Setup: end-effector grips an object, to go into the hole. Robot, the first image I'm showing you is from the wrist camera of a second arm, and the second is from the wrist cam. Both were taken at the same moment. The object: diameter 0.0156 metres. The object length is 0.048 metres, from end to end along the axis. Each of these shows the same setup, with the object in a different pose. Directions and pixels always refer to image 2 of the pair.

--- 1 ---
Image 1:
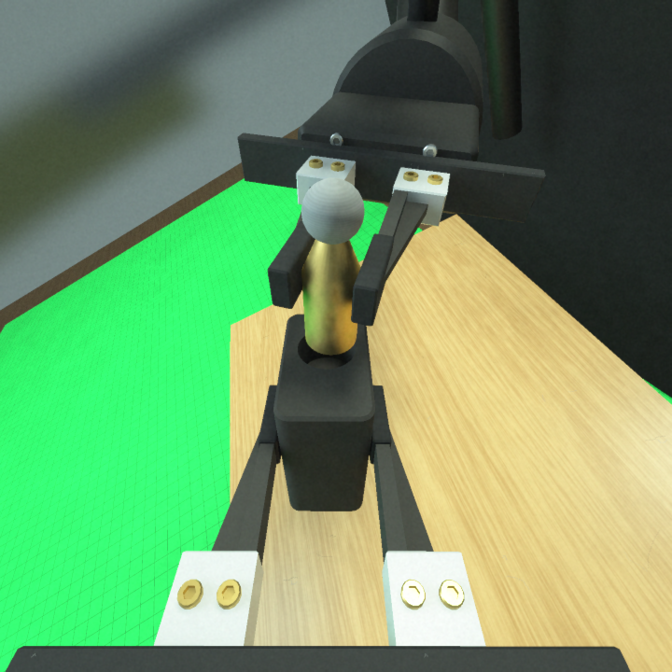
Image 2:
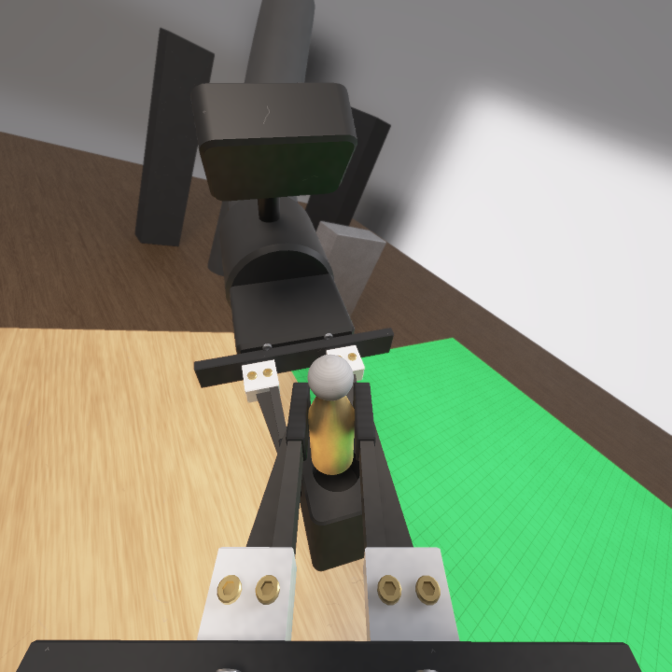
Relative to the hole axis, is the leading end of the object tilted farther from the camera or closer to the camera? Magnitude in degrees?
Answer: 5° closer
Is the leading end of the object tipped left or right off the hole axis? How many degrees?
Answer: 2° right
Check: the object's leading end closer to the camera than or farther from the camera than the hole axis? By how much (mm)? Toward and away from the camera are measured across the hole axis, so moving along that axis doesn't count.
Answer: 1.0 mm farther
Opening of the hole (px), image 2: [336, 467]

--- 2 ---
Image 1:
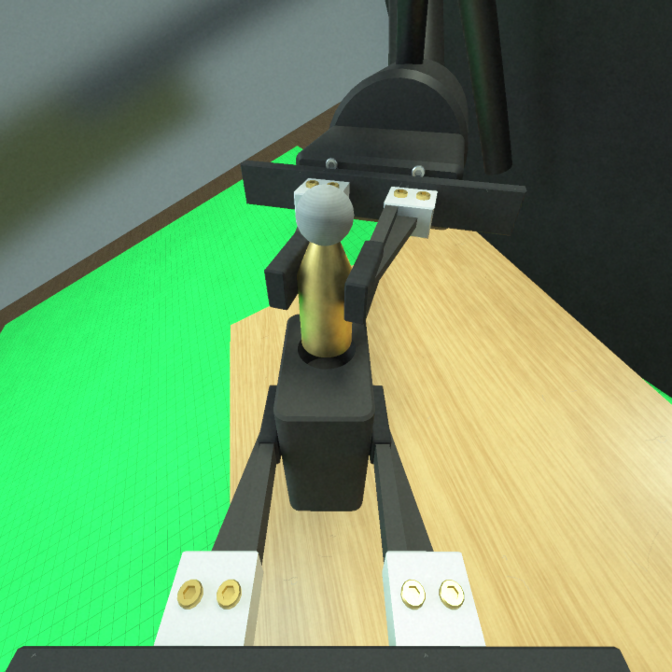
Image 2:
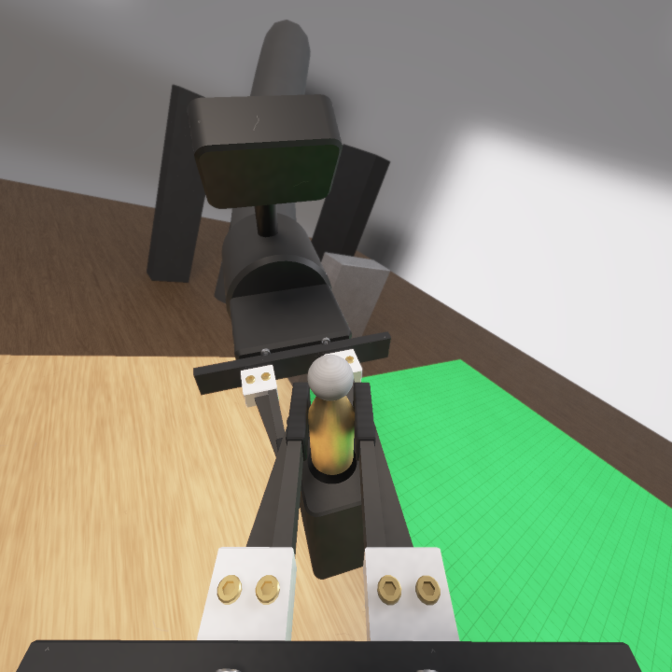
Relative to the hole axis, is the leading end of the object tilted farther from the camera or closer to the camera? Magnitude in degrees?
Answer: 0°
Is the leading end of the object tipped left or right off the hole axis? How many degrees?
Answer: 0°
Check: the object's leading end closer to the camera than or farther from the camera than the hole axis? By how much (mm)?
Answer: 0.0 mm
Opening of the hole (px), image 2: [332, 460]

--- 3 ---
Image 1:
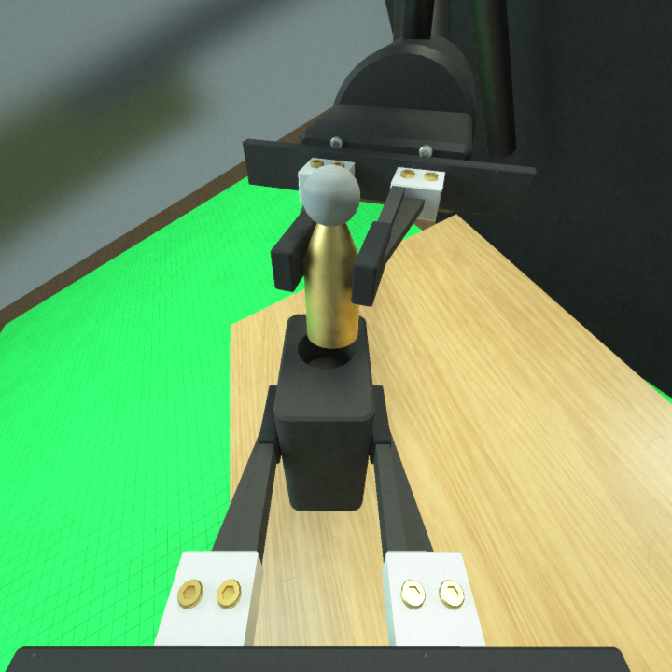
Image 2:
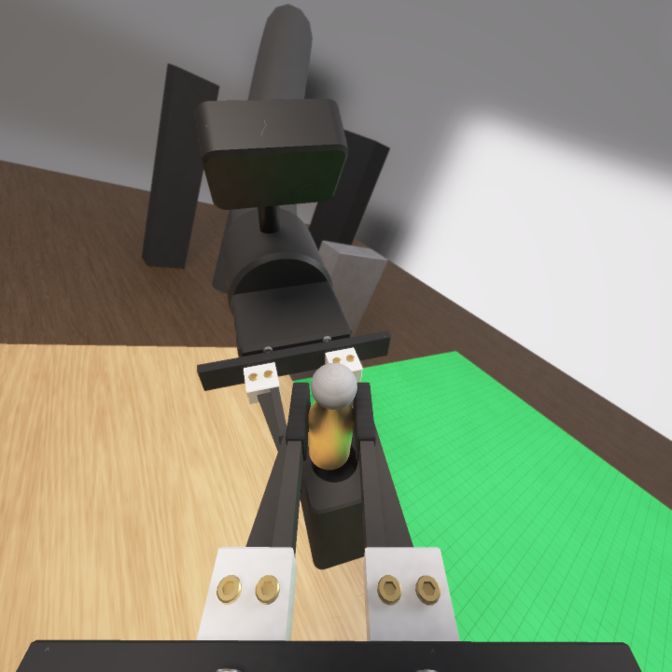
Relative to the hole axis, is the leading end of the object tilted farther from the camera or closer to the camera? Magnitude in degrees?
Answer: 5° farther
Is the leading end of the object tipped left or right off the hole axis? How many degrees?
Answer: 2° left
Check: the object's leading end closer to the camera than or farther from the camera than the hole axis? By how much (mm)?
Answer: 0.0 mm
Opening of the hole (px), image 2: [334, 459]

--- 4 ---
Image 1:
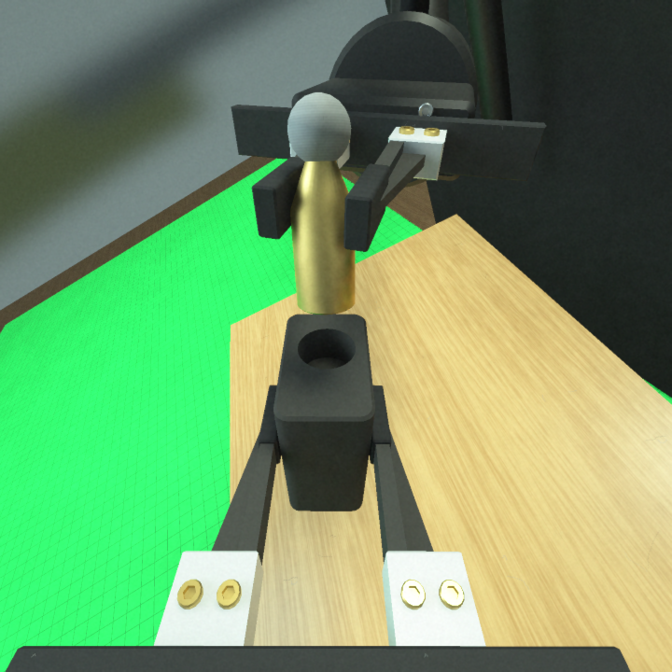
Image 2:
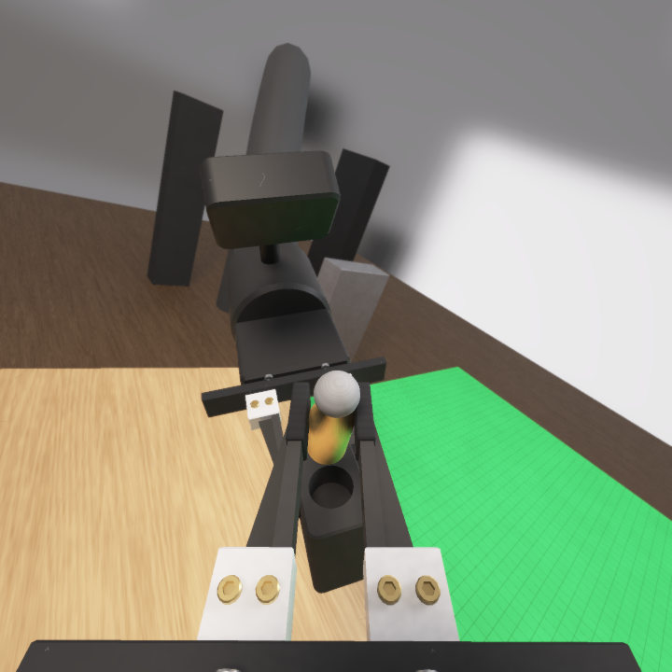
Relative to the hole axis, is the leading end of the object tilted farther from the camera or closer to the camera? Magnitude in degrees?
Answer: 14° farther
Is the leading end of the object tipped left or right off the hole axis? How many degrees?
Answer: 5° left
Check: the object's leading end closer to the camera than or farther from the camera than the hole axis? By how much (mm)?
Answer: 5.0 mm farther
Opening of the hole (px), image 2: [331, 485]

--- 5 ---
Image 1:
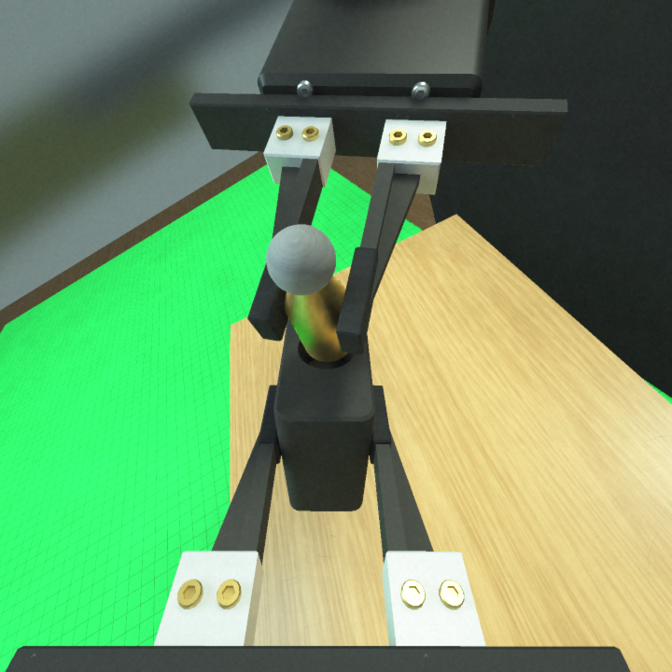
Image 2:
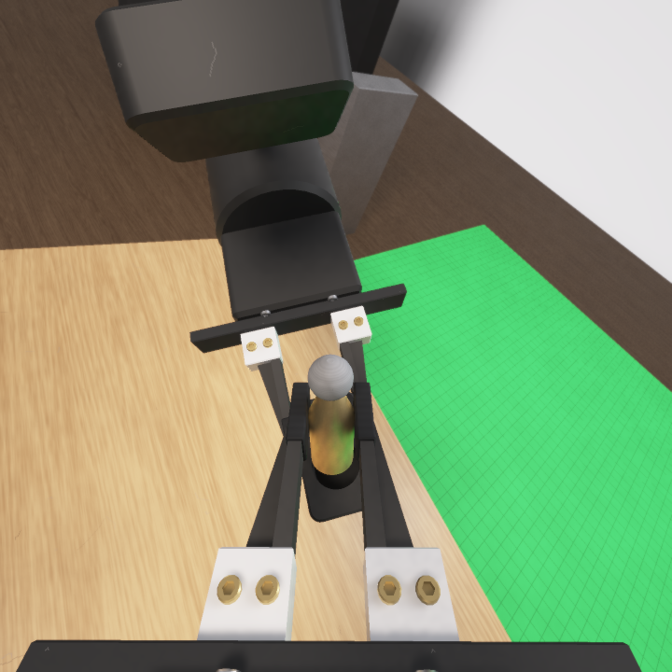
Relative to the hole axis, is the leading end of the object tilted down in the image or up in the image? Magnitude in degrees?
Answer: 26° down
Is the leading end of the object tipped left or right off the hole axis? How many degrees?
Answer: 1° left
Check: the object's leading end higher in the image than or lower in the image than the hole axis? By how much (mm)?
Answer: 1.7 mm higher
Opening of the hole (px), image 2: [335, 462]
